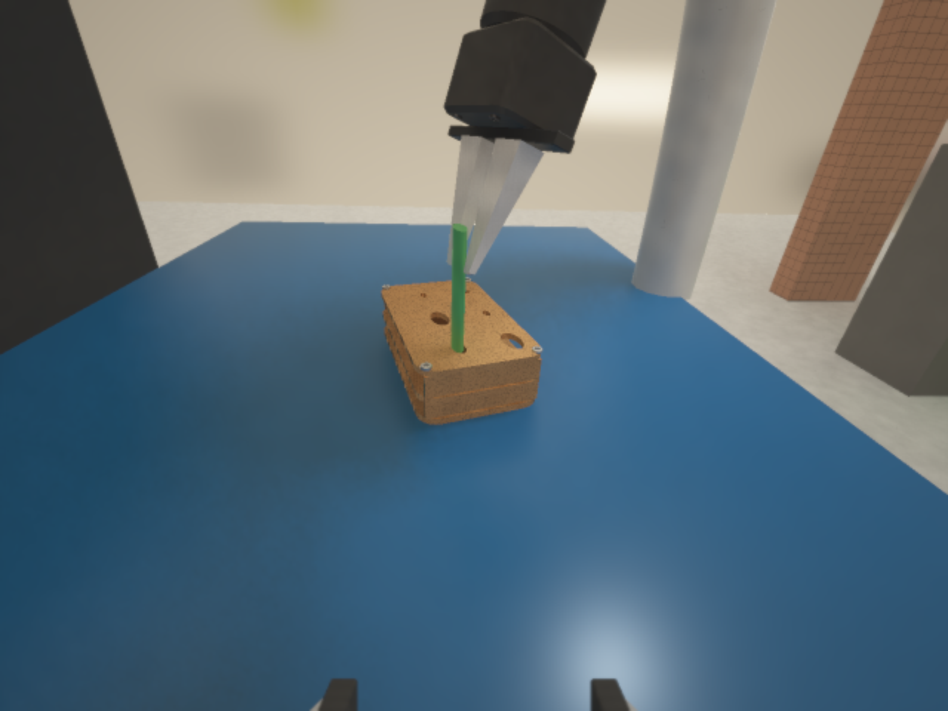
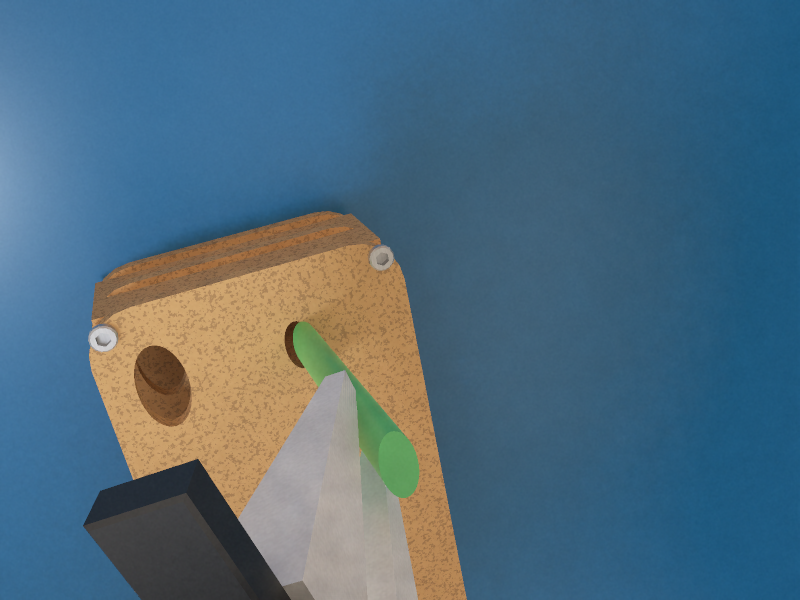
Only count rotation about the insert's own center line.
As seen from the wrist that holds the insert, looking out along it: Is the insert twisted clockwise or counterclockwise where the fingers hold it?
Clockwise

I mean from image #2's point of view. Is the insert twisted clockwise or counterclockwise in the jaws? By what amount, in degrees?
Clockwise, 11°
